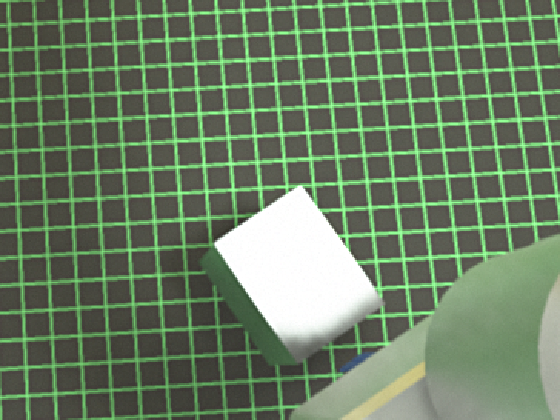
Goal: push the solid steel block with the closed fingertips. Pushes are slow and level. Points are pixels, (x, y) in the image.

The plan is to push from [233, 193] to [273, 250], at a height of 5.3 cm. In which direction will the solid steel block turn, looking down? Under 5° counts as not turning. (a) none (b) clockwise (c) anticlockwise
a
